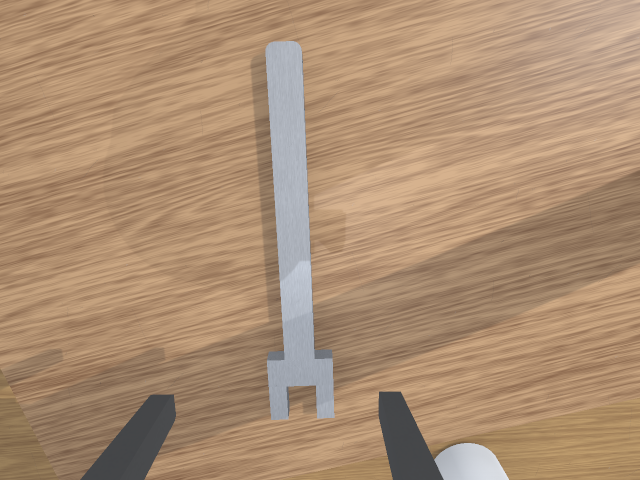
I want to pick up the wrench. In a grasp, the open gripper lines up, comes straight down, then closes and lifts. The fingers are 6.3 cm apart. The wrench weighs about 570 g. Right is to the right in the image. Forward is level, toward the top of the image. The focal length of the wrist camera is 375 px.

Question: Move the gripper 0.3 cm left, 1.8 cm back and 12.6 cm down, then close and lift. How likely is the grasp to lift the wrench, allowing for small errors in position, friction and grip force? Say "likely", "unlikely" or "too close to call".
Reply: unlikely

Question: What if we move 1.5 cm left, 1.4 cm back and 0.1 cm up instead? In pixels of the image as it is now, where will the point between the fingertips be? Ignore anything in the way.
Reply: [229, 445]

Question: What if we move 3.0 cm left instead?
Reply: [181, 403]
